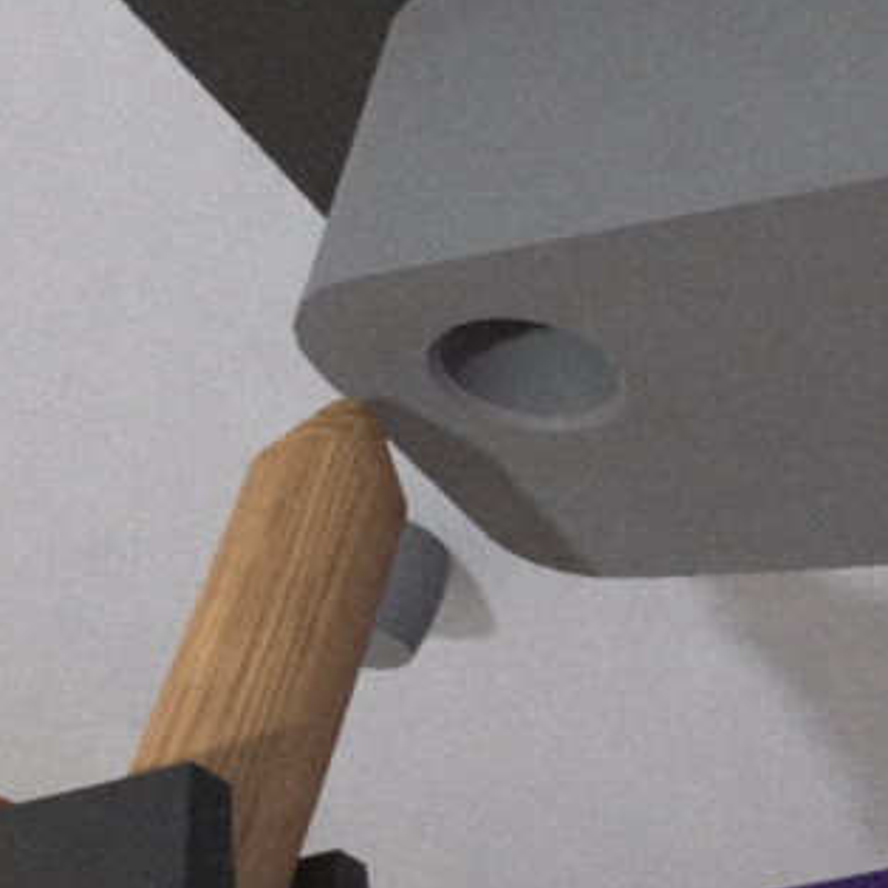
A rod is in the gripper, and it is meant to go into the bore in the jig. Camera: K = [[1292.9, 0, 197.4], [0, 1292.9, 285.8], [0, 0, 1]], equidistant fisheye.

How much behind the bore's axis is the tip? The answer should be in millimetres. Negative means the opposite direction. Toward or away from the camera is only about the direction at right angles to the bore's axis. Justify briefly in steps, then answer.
Tip at (353,416), bore at (526,378)
Gap along the axis ≈ 3.5 mm
Pushed straight in, it lands at (362,385)
Its miss has a component of 47.7 px away from the viewer
Scale that way ≈ 5.51 px/mm
Offset = 47.7 / 5.51 = 8.7 mm
Final answer: +8.7
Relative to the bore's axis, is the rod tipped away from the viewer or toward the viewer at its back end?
toward
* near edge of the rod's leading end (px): (356,400)
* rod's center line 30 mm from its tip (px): (253,702)
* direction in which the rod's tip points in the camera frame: [0.33, -0.71, 0.62]
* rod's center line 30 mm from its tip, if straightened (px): (257,719)
